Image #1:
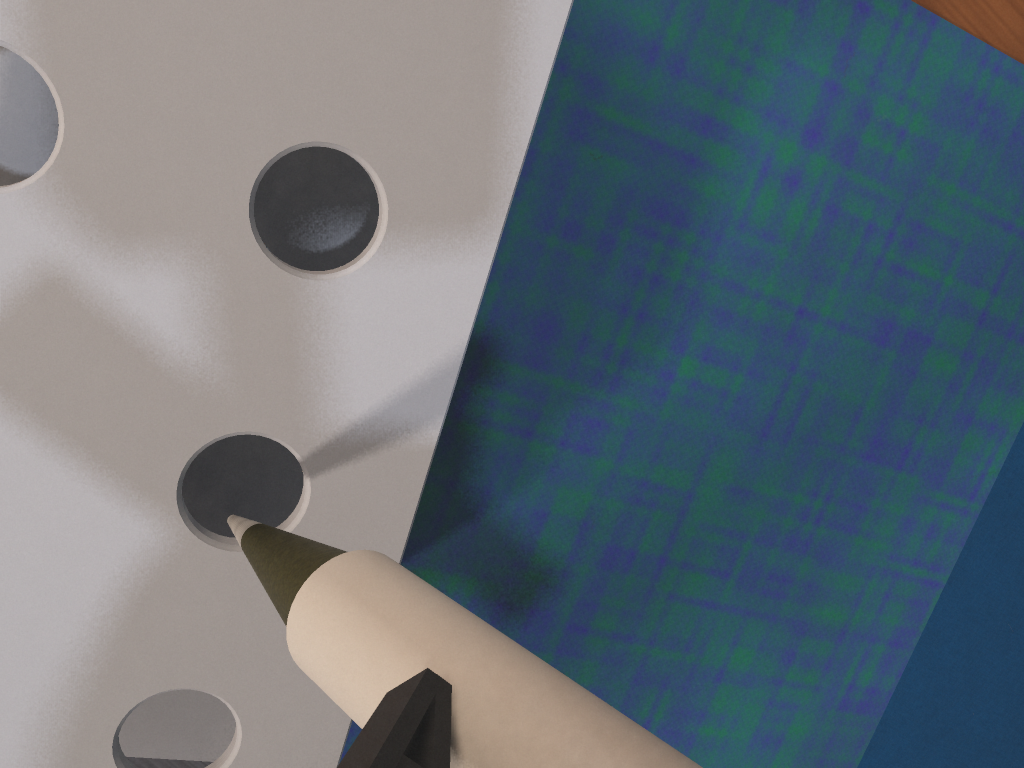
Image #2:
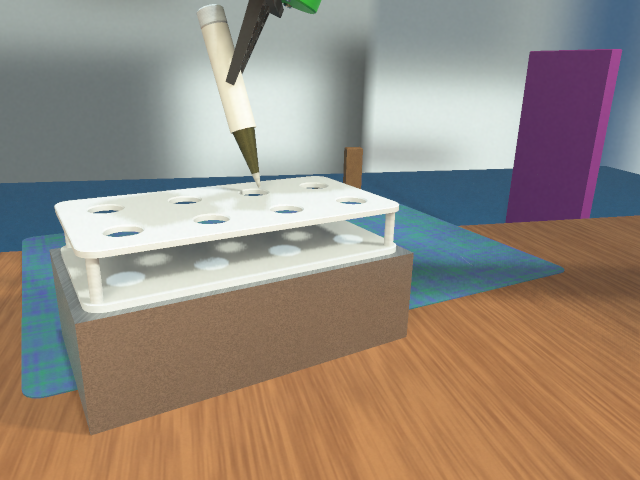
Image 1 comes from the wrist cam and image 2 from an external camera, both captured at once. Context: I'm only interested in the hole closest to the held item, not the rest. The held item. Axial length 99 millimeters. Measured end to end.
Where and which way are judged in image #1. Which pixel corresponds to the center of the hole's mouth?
(245, 492)
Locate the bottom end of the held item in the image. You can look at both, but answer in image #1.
(232, 519)
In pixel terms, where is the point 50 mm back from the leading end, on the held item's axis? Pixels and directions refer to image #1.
(436, 685)
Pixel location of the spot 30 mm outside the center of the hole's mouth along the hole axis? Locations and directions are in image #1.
(261, 601)
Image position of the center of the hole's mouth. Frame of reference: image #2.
(253, 192)
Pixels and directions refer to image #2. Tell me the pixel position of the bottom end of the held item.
(259, 187)
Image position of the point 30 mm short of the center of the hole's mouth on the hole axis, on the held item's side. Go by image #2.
(252, 138)
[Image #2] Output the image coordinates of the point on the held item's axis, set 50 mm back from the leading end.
(234, 99)
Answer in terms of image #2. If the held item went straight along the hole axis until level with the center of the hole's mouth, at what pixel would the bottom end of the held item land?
(259, 192)
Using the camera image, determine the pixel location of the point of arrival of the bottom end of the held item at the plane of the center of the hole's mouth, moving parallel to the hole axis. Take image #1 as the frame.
(231, 511)
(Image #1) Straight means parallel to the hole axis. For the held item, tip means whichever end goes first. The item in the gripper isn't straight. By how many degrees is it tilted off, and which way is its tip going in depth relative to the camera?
2°, tip away from the camera
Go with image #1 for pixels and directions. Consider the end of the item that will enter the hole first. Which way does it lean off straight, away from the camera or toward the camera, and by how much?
Away from the camera, 2°
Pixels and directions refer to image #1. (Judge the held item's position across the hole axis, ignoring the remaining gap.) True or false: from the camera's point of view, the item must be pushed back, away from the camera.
False
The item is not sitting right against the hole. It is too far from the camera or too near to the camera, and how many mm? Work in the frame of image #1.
Too far from the camera, by 2.5 mm.
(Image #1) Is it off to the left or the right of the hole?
left
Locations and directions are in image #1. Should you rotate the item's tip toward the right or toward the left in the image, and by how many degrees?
Toward the right, 20°
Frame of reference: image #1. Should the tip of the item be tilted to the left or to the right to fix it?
The tip should be tilted to the right.
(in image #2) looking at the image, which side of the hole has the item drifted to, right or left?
right
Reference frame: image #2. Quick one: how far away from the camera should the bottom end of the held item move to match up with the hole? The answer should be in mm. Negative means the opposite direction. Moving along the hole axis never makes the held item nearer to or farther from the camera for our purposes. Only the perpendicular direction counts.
-0.3
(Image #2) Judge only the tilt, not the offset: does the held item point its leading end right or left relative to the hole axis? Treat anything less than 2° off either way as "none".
Right
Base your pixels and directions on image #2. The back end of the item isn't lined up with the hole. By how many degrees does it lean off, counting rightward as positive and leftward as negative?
-15°
